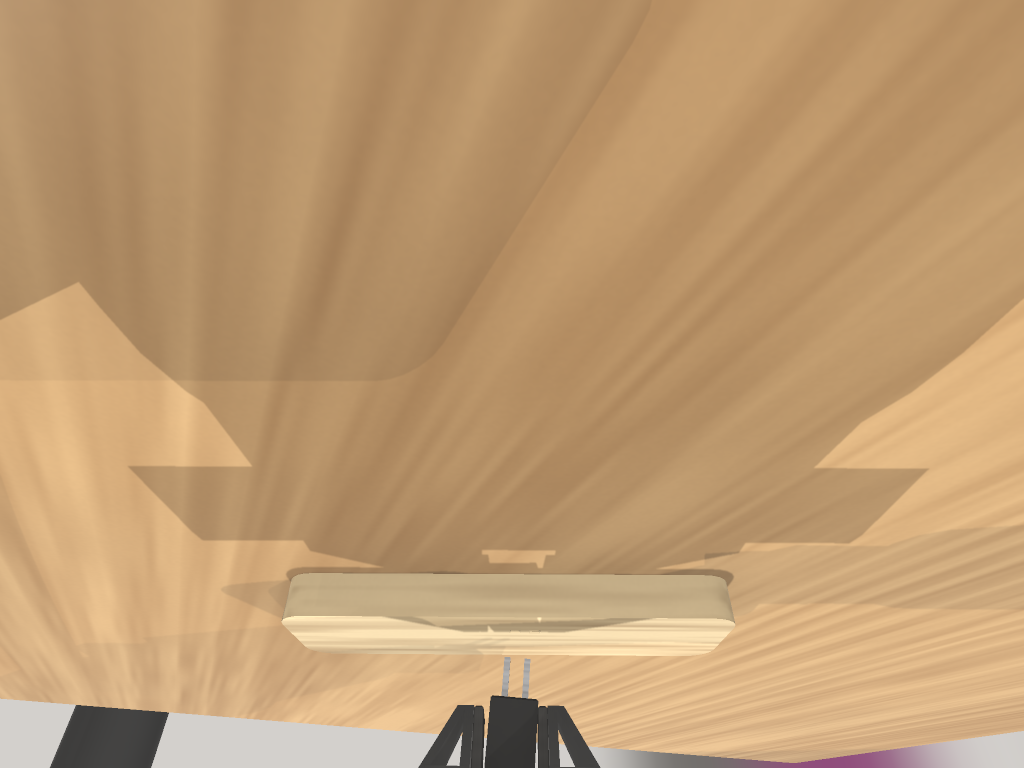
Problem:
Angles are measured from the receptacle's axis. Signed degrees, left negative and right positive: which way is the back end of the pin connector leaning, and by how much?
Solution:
-4°
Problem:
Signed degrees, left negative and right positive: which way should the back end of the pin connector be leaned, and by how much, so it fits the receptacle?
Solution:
+4°
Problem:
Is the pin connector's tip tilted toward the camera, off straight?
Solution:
Yes.
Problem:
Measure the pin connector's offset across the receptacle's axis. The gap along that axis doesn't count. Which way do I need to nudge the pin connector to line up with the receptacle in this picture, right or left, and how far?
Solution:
Right, 1.3 mm
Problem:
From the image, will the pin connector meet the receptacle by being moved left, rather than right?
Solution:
No
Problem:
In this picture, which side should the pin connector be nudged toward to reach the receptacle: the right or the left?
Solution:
It should be nudged toward the right.
